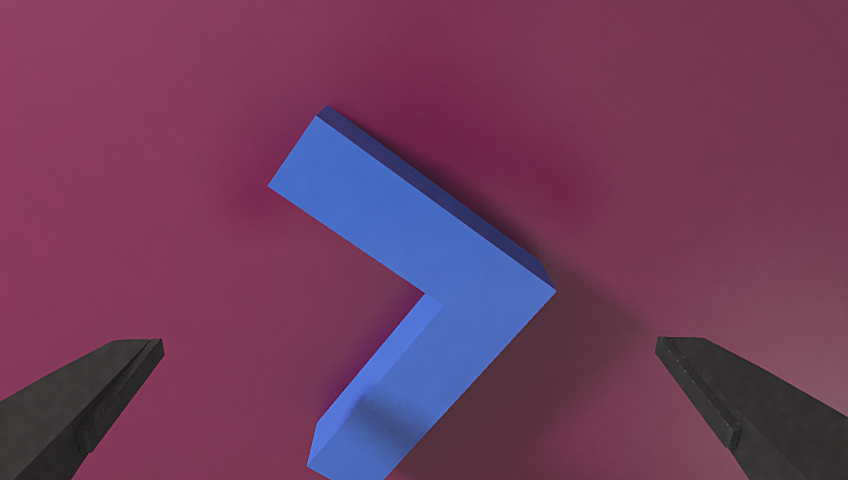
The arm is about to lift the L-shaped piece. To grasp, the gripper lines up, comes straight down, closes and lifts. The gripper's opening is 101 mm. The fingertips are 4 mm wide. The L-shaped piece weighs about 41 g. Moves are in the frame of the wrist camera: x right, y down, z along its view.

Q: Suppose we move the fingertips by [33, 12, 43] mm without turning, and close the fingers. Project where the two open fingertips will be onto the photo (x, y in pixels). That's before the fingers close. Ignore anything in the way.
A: [351, 361] and [709, 359]

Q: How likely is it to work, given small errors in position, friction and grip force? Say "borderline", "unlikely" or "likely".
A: likely

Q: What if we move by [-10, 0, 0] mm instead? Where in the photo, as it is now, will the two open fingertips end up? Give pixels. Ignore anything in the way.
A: [115, 346] and [607, 343]

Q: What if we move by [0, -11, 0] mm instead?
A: [164, 289] and [655, 288]

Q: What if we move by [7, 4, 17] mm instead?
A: [225, 348] and [654, 346]

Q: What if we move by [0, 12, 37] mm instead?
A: [227, 366] and [600, 364]
